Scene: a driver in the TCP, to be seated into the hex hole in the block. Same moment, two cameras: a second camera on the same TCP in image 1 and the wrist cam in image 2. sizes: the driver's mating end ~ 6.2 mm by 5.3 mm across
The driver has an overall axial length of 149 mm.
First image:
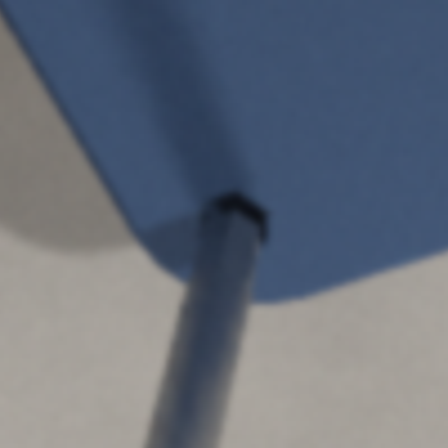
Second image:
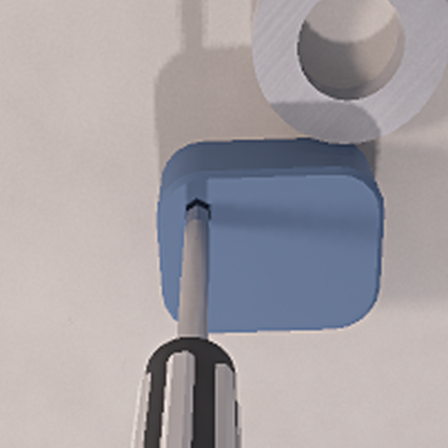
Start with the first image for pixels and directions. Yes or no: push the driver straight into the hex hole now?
Yes. It's lined up and straight, so push it straight in.
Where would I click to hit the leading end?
[232, 236]
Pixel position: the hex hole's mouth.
[232, 224]
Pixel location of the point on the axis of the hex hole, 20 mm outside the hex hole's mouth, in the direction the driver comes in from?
[204, 340]
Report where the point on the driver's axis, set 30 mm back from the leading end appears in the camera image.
[188, 420]
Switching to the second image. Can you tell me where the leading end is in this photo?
[197, 215]
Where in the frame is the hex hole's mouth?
[198, 212]
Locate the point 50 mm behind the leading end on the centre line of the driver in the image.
[193, 305]
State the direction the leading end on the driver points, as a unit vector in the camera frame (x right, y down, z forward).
[-0.02, -0.54, 0.84]
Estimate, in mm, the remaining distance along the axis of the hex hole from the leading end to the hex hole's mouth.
2.1 mm
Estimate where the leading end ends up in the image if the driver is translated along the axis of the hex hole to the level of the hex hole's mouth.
[198, 212]
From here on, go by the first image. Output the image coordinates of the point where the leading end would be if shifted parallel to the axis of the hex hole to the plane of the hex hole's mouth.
[235, 224]
